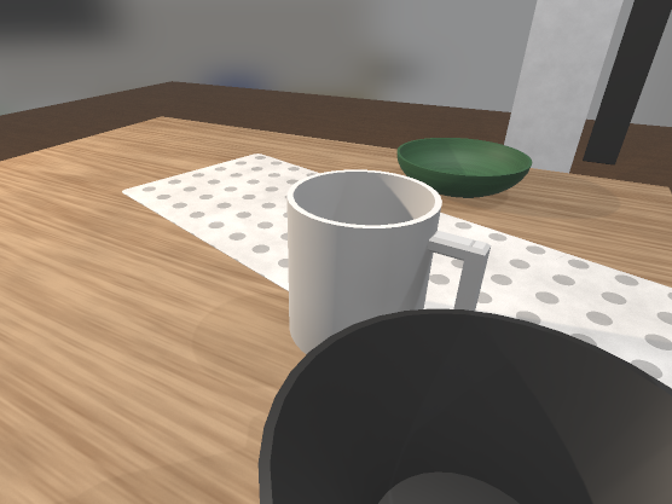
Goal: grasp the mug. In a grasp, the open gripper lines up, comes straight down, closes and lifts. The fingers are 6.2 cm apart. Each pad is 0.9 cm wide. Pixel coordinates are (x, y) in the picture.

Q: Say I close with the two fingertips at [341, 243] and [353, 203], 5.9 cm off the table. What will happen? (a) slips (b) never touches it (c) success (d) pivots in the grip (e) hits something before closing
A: c
